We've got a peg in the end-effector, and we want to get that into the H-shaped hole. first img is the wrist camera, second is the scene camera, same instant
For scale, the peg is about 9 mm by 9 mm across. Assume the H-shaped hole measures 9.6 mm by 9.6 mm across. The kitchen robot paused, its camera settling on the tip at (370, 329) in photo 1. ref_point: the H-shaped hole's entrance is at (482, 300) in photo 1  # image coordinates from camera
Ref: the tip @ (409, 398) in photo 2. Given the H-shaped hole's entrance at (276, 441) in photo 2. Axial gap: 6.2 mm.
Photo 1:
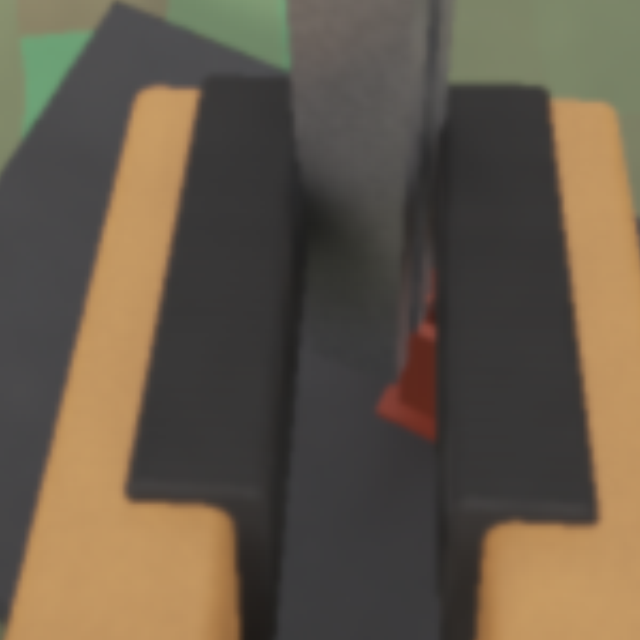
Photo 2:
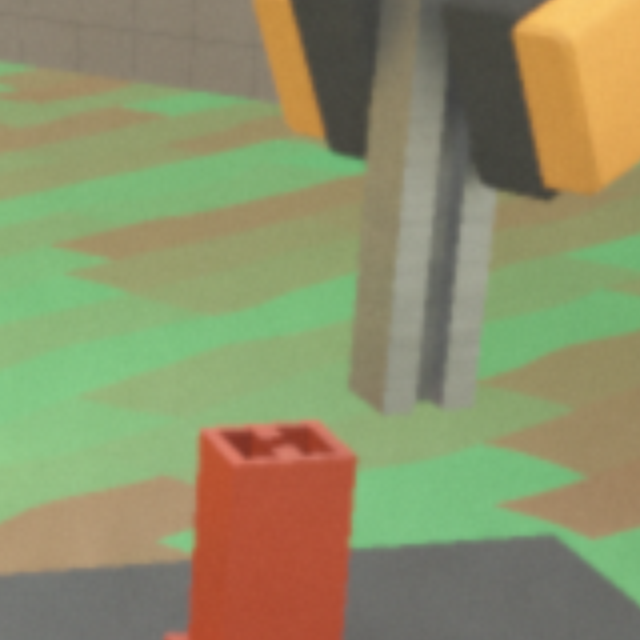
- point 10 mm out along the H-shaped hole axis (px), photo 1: (488, 262)
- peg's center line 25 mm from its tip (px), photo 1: (371, 223)
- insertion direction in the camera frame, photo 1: [0.06, 0.57, 0.82]
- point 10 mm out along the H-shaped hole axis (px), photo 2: (283, 345)
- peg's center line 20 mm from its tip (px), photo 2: (429, 191)
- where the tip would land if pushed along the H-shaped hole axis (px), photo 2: (403, 459)
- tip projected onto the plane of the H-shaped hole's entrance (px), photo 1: (370, 351)
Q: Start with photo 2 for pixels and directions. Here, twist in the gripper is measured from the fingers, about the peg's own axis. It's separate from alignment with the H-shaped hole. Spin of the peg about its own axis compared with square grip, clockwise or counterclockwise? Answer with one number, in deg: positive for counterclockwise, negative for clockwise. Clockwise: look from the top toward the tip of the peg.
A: -21
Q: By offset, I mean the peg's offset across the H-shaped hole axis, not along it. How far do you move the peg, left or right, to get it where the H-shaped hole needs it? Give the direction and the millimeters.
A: 12.4 mm left
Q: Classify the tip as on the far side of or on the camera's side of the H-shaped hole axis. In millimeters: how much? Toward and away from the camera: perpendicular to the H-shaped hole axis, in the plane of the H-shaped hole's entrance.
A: 4.3 mm to the camera's side
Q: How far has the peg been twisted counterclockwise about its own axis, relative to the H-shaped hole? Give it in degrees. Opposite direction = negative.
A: 3
